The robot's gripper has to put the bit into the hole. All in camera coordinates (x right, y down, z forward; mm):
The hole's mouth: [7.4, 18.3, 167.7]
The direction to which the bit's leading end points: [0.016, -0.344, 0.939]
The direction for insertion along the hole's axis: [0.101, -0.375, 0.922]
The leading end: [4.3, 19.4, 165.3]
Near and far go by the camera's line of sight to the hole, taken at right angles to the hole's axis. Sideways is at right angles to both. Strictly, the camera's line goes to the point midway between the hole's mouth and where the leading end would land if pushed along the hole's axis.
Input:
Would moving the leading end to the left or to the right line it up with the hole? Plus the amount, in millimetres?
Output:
Right, 3 mm
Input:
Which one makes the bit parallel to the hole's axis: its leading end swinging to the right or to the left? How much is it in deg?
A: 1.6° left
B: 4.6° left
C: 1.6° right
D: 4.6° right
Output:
D
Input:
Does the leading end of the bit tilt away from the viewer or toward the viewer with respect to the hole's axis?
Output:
Away
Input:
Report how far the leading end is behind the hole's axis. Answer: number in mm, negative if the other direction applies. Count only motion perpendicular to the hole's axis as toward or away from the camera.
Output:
0
